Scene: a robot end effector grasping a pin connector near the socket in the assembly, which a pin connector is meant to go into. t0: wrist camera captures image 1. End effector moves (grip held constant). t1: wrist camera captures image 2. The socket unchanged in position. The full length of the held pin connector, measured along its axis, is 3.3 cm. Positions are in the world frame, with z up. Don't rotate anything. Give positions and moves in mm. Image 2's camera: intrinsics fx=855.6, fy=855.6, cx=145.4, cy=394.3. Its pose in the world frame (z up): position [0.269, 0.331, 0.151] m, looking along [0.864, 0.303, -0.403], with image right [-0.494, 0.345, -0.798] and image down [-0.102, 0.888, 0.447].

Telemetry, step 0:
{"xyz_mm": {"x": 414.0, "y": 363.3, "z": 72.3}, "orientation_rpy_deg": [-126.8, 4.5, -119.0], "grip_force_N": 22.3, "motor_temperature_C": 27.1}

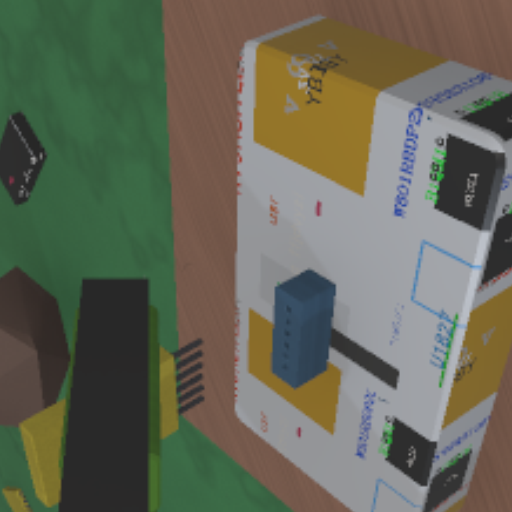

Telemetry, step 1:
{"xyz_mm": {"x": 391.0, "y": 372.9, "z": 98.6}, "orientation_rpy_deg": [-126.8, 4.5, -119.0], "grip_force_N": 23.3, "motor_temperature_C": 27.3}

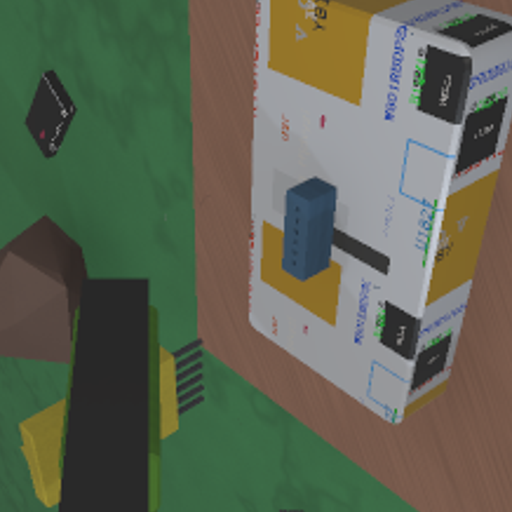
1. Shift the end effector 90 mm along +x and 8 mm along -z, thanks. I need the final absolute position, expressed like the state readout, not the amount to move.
{"x": 481.0, "y": 372.9, "z": 90.6}
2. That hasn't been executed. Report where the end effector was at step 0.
{"x": 414.0, "y": 363.3, "z": 72.3}
